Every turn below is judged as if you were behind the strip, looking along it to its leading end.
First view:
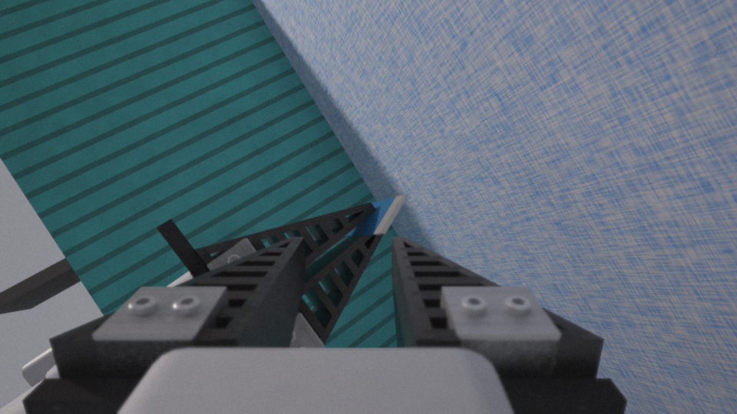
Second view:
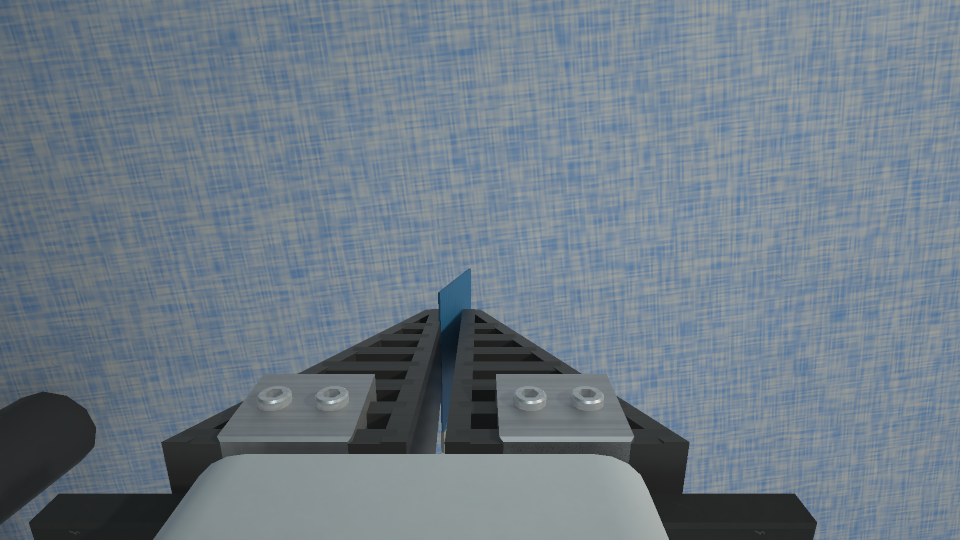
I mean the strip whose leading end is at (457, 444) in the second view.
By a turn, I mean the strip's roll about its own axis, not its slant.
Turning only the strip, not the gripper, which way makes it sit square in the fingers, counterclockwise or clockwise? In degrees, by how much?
counterclockwise, 20°
